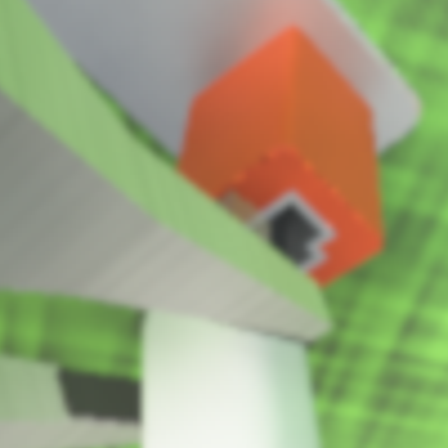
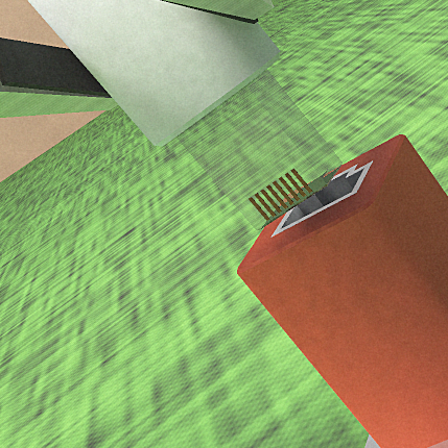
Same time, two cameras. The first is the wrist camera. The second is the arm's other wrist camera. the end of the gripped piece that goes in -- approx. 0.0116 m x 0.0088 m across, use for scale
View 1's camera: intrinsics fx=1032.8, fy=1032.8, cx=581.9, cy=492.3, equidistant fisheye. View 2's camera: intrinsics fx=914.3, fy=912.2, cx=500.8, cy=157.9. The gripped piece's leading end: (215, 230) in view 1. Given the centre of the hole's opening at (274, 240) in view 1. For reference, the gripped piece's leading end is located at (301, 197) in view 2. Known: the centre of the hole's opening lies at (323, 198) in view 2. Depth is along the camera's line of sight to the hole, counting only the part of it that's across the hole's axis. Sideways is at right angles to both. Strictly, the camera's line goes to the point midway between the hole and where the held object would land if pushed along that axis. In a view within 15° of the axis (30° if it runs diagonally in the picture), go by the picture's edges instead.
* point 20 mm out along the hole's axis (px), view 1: (270, 343)
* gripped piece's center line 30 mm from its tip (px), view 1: (225, 397)
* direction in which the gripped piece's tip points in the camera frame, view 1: [-0.28, -0.76, 0.58]
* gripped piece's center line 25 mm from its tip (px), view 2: (164, 34)
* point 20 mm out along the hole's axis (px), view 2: (230, 76)
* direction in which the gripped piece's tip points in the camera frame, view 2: [0.58, 0.77, 0.25]
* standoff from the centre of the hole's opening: 0.40 cm
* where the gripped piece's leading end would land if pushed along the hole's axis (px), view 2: (320, 222)
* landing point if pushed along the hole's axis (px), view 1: (218, 212)

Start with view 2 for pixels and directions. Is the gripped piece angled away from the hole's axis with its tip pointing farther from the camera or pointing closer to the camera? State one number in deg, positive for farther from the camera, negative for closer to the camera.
-5

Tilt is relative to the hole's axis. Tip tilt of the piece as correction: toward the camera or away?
As correction, the tip should be tilted 5° away from the camera.

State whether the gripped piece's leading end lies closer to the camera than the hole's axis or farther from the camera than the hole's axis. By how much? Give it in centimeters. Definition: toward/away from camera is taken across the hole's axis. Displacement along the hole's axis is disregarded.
closer, 0.85 cm

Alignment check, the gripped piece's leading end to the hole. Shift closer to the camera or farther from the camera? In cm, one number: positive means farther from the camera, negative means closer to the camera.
0.85

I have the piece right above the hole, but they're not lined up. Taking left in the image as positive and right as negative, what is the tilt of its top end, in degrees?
2°

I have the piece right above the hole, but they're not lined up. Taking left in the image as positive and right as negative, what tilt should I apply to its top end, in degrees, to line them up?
-2°

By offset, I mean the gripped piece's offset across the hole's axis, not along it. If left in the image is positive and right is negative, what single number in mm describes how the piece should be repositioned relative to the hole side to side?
-2.1 mm

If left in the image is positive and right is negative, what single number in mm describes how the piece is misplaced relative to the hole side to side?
+2.1 mm

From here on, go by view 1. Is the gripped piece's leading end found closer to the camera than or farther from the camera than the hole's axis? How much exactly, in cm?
closer, 0.41 cm
